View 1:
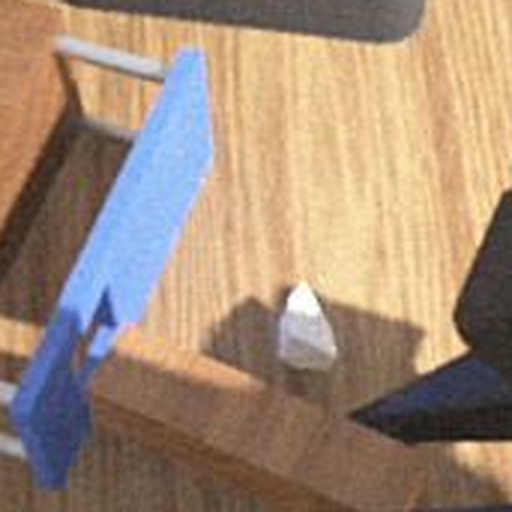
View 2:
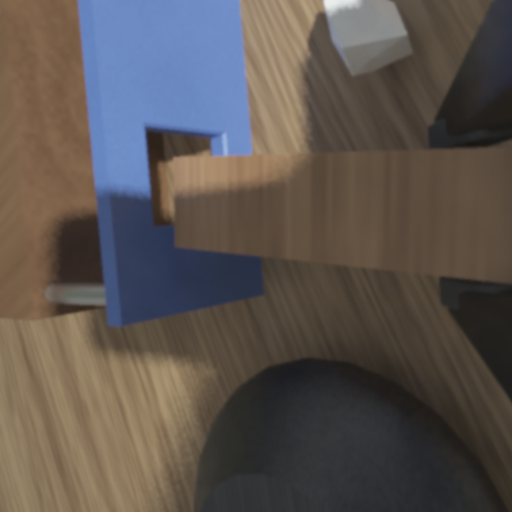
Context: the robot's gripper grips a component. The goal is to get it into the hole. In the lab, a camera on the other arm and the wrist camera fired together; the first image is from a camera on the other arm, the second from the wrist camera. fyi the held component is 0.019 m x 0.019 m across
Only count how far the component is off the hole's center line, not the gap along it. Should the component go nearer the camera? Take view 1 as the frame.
No
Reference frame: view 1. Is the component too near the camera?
Yes
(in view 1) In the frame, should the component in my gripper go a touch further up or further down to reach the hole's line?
up
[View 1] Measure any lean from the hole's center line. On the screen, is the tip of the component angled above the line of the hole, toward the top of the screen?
Yes
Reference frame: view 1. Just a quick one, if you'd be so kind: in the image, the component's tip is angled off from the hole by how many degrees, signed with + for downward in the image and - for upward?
-6°
